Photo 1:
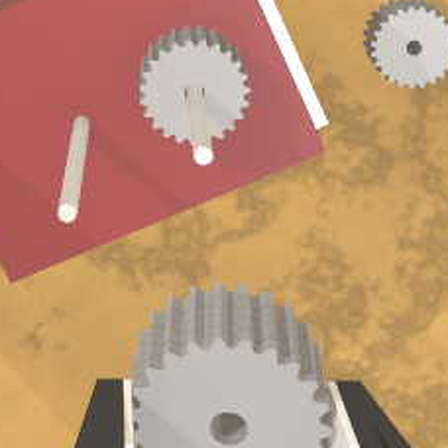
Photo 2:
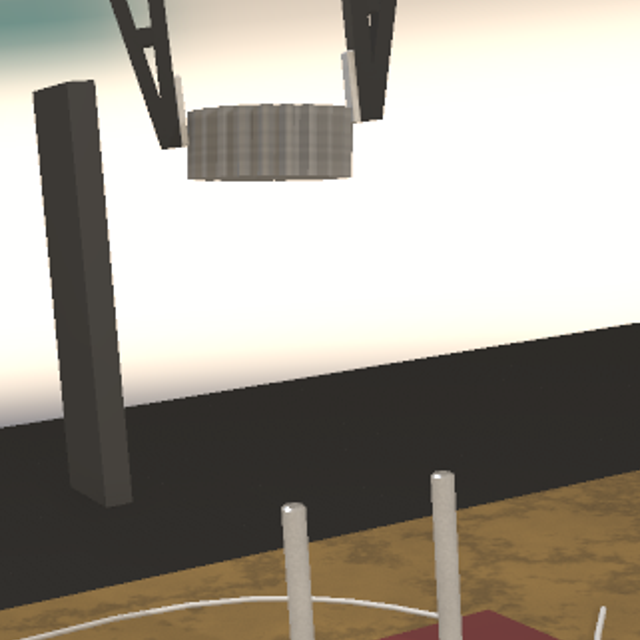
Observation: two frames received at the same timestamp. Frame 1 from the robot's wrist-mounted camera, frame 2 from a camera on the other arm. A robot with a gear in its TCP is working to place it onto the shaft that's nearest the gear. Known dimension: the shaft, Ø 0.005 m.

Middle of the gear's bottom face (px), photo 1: (227,365)
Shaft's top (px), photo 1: (203,157)
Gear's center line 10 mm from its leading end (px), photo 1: (228,411)
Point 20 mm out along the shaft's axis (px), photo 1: (209,198)
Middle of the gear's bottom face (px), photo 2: (269,178)
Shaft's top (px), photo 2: (293,505)
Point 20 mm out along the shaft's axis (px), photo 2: (286,411)
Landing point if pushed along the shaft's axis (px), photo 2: (291,499)
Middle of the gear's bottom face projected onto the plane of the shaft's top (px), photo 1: (202,175)
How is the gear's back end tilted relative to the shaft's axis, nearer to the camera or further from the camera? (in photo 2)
Further
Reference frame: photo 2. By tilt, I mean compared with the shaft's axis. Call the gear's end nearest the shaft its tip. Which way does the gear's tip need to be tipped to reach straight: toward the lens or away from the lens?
Away from the lens, by 3°.
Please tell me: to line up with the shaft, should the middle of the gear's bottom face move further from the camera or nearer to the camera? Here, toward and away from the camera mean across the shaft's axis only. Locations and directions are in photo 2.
Nearer
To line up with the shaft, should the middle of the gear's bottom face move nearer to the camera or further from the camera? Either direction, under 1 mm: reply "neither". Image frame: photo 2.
Nearer
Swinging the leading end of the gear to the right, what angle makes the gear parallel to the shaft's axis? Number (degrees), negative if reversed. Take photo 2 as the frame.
+4
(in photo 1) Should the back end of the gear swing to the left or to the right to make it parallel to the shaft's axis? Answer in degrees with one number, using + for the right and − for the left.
+5
